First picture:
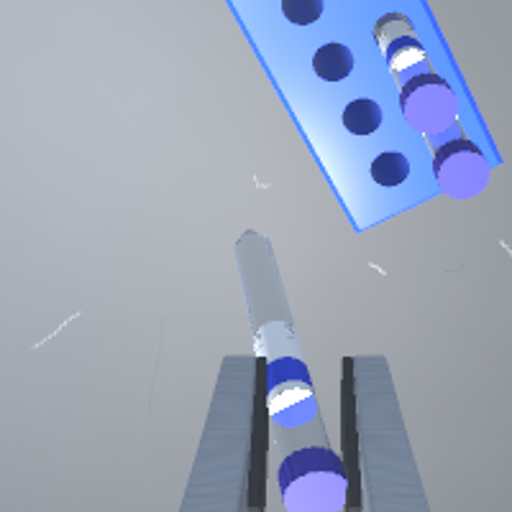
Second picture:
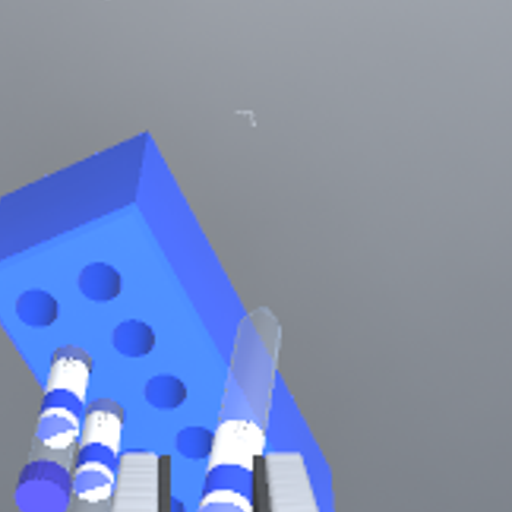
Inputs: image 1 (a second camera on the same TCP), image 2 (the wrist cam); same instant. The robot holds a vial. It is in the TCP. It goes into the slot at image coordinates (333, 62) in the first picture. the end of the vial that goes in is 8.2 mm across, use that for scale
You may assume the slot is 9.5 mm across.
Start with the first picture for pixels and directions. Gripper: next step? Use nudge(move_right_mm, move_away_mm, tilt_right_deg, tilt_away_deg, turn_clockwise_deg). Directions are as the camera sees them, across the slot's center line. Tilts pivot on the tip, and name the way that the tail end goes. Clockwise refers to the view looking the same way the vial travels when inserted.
nudge(23.3, -30.6, -6, 0, 0)
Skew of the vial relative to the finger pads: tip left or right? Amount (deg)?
10 deg left
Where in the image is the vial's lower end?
(248, 233)
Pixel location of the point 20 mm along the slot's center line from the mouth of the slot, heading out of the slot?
(341, 93)
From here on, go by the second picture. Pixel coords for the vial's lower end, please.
(263, 310)
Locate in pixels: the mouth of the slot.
(165, 392)
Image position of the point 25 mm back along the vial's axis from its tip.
(250, 383)
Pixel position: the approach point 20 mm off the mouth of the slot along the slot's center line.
(159, 446)
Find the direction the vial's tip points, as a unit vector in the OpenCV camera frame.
[0.17, -0.48, 0.86]
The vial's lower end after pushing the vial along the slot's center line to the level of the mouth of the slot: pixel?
(262, 263)
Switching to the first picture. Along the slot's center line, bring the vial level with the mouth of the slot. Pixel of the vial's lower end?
(247, 194)
